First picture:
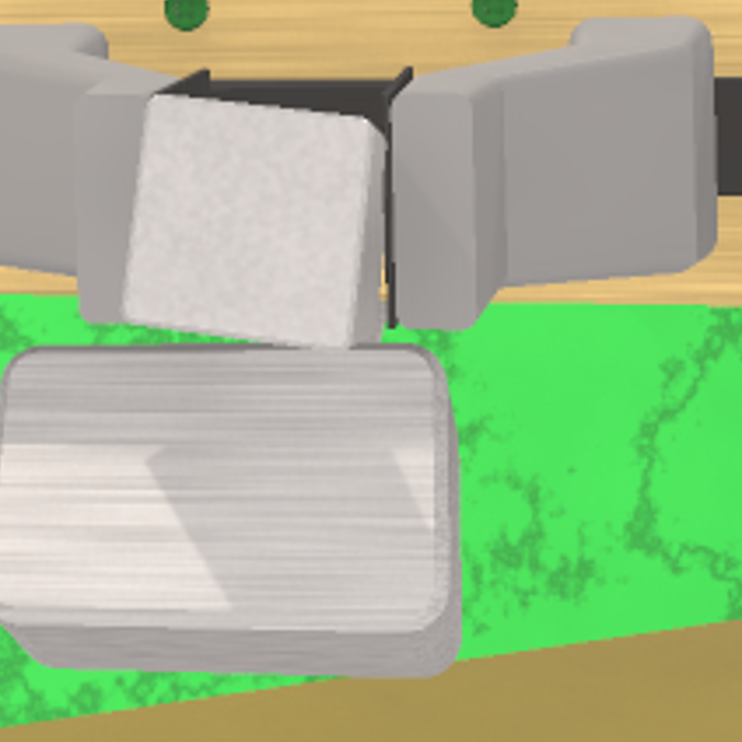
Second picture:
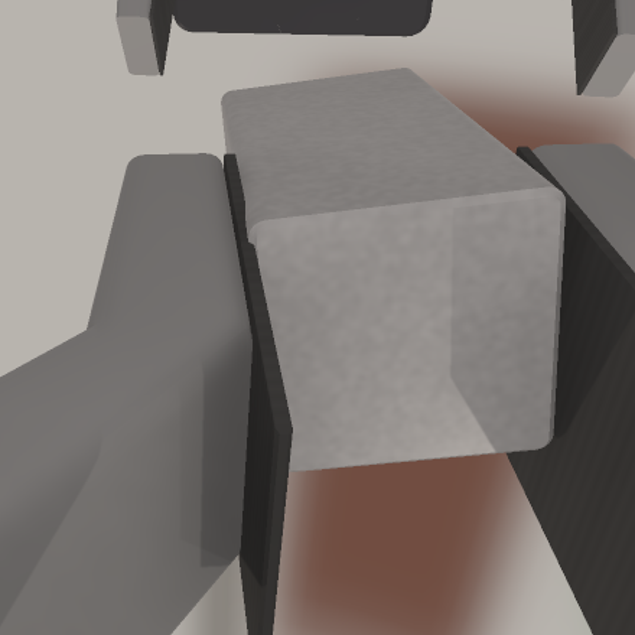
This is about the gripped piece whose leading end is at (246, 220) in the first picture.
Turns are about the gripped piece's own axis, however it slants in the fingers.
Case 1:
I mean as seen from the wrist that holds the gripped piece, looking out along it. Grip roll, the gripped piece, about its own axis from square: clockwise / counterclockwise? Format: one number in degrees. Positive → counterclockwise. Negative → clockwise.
7

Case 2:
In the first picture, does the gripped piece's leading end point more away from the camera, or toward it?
Toward

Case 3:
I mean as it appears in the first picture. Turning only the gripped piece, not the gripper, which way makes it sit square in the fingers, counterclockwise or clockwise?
Counterclockwise
